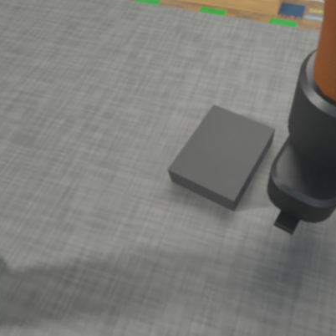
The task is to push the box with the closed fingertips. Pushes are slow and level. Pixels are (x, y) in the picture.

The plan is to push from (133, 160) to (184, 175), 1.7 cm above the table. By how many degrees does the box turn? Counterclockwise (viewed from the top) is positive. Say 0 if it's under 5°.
15
